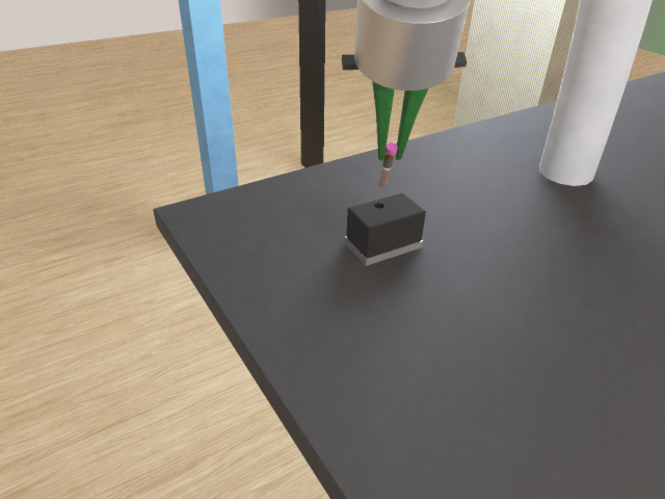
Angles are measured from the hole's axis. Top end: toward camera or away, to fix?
away

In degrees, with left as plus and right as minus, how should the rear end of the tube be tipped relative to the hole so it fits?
+6°

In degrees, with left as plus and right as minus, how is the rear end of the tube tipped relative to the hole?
-6°

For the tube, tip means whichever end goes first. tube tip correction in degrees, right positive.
6
